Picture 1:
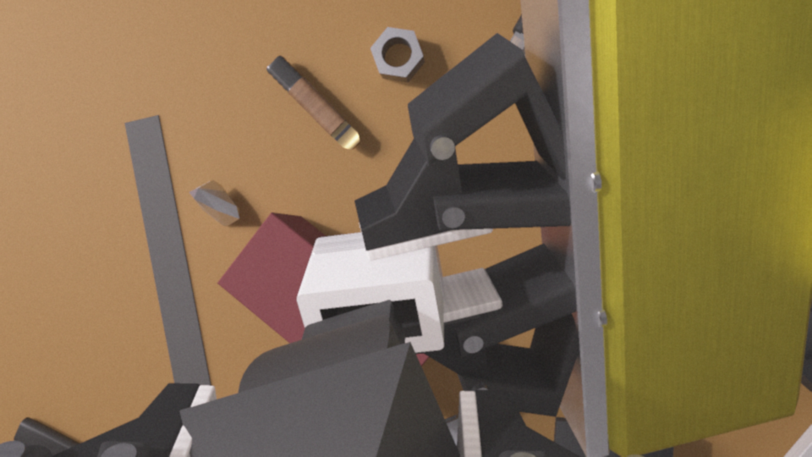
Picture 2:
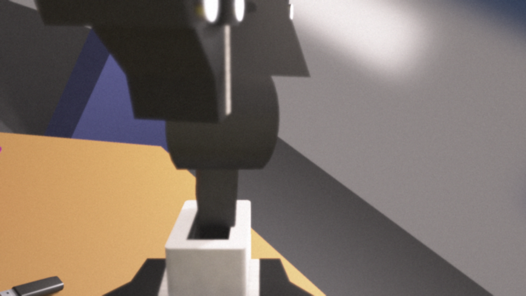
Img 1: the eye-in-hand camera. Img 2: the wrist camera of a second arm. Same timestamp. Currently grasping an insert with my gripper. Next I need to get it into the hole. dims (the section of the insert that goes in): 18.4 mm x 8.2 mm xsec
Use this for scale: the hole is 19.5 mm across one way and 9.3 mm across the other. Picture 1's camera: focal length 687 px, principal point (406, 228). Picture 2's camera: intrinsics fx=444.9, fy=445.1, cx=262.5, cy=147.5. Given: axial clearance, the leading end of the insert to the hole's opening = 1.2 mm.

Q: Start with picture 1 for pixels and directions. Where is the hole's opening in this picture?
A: (371, 322)
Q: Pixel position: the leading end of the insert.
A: (355, 327)
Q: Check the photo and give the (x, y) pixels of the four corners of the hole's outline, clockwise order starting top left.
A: (319, 309), (415, 298), (422, 336), (329, 346)
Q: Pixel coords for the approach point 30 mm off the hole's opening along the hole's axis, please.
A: (354, 432)
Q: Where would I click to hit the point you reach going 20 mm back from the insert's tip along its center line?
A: (344, 390)
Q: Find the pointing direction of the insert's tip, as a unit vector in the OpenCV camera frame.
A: [0.03, -0.42, 0.91]
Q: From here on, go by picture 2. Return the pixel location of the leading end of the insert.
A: (213, 211)
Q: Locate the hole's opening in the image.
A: (212, 221)
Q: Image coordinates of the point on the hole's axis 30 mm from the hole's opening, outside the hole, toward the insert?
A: (208, 95)
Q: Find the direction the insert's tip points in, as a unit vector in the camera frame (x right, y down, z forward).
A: [-0.06, 0.96, 0.28]
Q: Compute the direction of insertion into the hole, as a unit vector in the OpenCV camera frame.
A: [0.00, 0.97, 0.25]
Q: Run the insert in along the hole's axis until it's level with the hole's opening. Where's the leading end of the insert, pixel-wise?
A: (214, 216)
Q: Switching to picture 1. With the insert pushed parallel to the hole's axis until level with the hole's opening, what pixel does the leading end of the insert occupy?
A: (356, 324)
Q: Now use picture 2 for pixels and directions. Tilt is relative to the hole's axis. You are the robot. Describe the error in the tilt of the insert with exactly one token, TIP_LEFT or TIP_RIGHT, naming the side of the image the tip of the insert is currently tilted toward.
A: TIP_LEFT
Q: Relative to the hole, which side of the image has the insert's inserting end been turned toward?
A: Left
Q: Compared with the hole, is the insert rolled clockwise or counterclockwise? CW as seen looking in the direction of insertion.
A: counterclockwise
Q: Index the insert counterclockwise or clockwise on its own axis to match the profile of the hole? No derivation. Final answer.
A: clockwise
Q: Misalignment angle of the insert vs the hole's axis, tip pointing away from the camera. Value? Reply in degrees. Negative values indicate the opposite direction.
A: 2
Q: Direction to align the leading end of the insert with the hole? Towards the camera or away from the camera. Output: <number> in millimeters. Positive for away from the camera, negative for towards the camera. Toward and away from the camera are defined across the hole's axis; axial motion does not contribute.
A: -3.0
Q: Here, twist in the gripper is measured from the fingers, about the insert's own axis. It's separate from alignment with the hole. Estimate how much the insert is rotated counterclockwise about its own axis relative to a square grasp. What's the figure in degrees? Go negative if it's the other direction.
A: 21
